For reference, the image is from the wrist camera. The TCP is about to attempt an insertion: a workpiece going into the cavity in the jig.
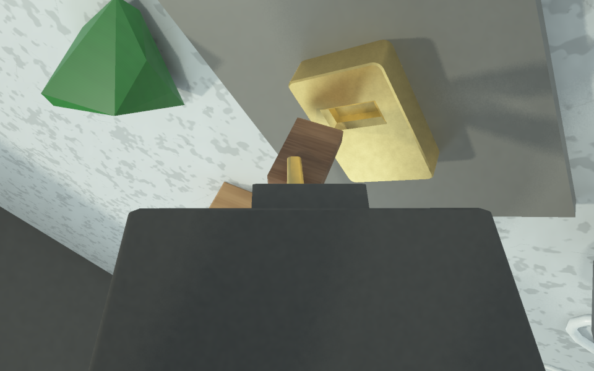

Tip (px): [320, 127]
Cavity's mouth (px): [352, 116]
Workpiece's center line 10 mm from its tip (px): [311, 147]
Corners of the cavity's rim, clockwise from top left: [326, 113], [371, 105], [379, 120], [335, 126]
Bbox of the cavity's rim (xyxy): [326, 105, 379, 126]
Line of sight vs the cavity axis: 48°
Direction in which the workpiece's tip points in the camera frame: [0.36, -0.78, 0.51]

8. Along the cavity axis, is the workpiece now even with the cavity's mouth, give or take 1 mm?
No
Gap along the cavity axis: 4.1 mm
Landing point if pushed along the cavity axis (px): [324, 120]
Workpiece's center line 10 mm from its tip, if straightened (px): [311, 147]

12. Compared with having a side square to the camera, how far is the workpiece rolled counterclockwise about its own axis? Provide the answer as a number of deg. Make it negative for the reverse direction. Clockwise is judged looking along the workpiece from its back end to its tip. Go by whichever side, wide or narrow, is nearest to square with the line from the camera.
14

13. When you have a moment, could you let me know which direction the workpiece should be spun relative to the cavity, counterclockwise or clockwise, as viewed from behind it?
Counterclockwise

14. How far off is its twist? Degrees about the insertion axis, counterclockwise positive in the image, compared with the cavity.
-32

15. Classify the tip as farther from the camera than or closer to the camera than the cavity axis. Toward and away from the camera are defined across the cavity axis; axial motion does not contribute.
Farther

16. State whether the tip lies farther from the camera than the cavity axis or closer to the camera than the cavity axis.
Farther

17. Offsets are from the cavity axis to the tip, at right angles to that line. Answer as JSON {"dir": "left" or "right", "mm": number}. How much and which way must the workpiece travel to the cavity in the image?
{"dir": "right", "mm": 8.9}

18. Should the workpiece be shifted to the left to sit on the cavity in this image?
No
